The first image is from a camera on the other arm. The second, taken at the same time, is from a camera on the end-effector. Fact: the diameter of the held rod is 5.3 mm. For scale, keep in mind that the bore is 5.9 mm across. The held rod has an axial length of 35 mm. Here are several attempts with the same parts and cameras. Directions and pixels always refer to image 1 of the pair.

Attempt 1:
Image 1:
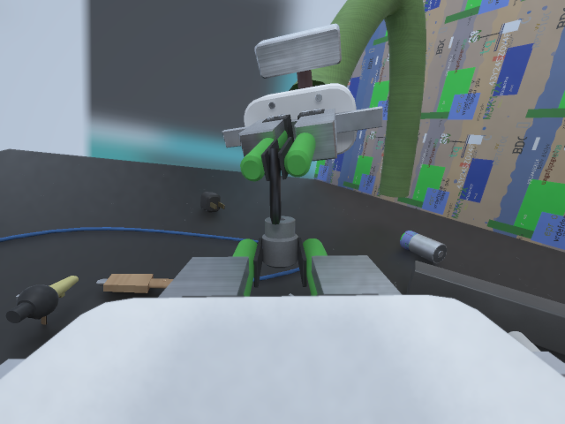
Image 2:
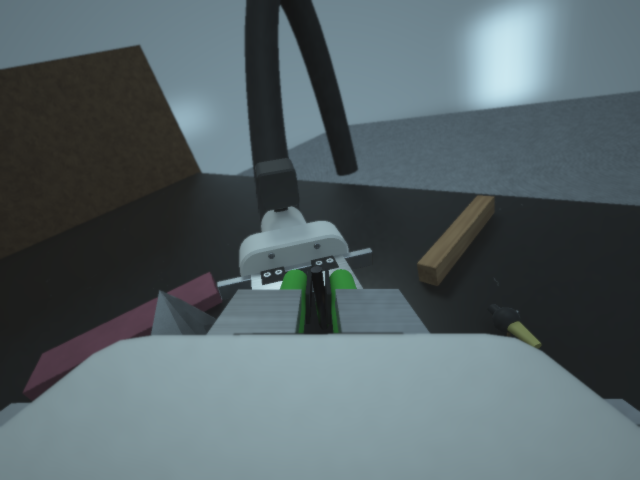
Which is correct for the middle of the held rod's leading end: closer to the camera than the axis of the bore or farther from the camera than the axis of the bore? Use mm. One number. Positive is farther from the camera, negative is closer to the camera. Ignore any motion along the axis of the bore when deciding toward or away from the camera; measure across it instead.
-11.5

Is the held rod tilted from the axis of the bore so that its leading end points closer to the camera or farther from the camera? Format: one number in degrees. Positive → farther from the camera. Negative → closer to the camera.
+1.2

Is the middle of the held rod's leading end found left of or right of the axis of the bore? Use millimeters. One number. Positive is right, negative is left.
-2.1

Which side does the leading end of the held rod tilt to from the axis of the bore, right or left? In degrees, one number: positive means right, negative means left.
+0.1

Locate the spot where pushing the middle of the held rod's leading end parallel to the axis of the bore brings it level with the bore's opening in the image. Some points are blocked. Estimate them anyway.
(275, 224)

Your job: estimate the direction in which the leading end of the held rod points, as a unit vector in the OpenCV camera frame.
[0.01, 0.98, 0.22]

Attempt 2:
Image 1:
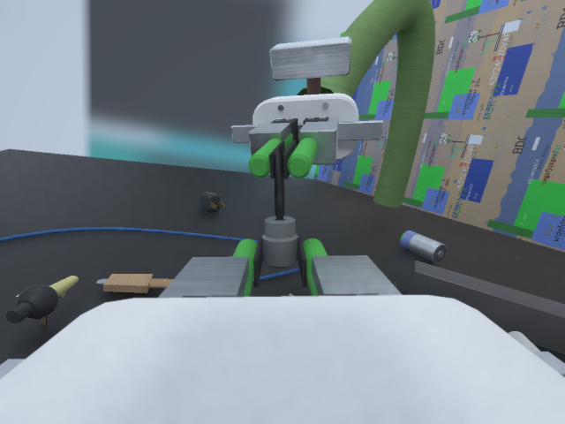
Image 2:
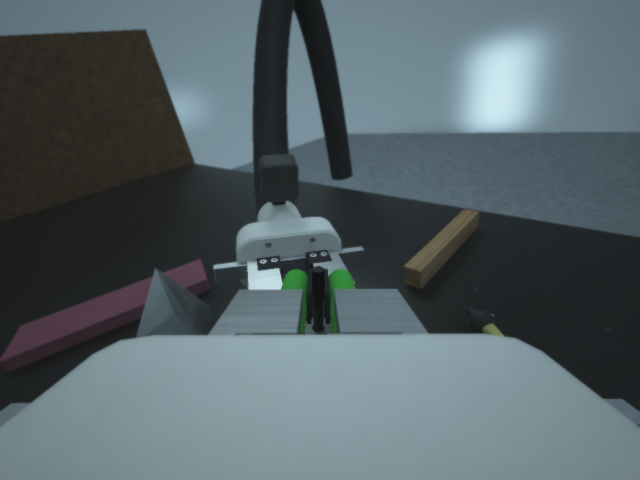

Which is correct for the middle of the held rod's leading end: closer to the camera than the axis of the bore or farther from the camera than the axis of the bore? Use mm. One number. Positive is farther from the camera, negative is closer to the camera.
0.0

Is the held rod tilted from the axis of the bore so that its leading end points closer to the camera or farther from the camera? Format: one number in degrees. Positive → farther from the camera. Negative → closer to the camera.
0.0

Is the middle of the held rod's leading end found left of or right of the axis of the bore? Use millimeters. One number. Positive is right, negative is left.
0.0

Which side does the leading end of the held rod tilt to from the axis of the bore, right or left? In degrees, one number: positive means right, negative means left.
0.0

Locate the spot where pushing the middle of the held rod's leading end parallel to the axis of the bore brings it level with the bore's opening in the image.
(279, 219)

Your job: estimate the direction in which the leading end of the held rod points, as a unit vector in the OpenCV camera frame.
[0.01, 0.98, 0.20]

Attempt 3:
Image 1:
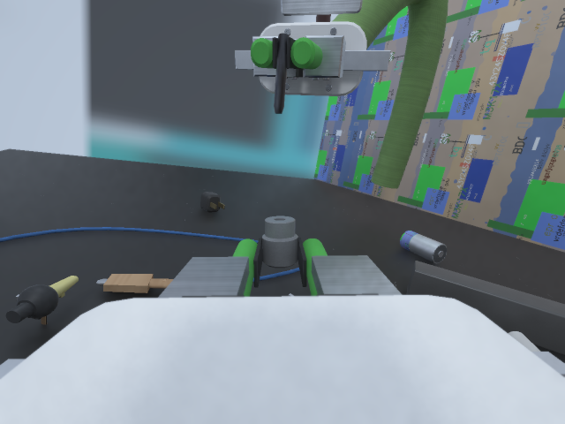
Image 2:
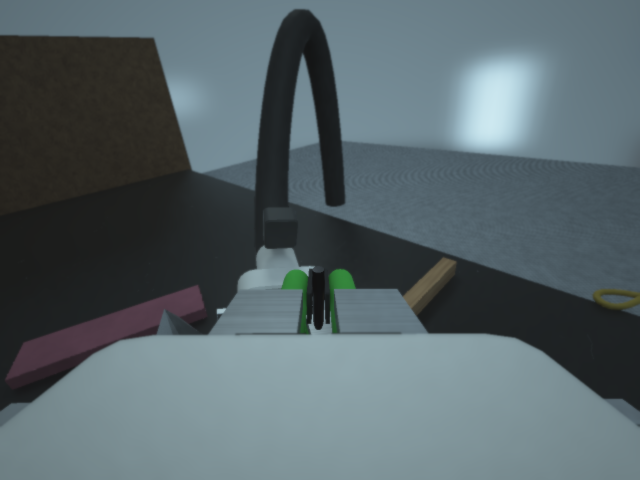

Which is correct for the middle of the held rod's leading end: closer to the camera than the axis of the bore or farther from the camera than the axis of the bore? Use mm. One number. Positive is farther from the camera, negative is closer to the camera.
+5.8

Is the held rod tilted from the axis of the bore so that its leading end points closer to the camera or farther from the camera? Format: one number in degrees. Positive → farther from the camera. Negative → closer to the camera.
+0.7

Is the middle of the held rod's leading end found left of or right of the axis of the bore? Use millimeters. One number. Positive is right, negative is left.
-0.3

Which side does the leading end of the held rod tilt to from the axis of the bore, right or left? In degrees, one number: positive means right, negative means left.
-4.8

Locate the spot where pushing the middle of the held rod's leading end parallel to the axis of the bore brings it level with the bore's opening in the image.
(279, 216)

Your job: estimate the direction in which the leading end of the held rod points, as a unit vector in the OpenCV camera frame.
[-0.08, 0.97, 0.21]

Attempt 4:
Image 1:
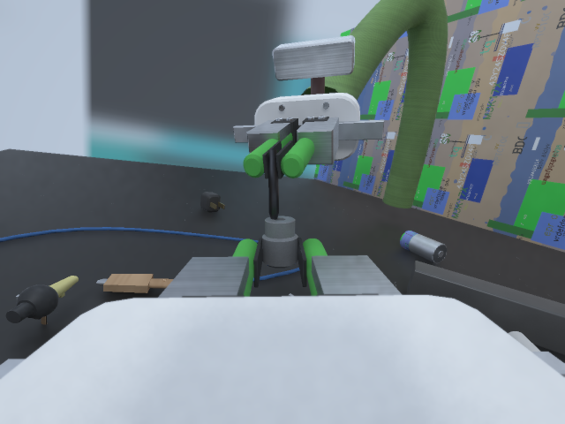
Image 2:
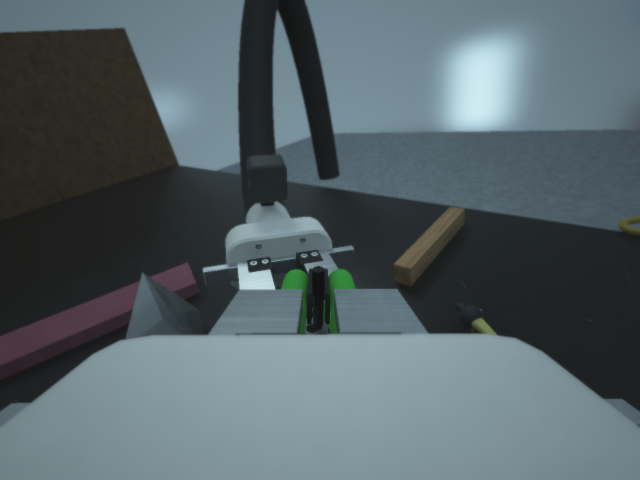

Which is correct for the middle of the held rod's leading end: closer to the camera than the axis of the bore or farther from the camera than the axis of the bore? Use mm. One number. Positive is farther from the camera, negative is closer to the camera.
+0.7

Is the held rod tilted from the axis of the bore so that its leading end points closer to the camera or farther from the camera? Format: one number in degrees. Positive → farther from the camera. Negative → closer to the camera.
0.0

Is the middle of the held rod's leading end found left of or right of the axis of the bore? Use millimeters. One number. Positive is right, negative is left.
-3.1

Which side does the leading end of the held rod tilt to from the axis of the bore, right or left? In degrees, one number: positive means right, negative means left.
0.0

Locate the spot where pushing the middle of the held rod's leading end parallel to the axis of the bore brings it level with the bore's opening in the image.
(274, 218)

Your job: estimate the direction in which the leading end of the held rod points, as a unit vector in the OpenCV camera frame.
[0.01, 0.98, 0.20]
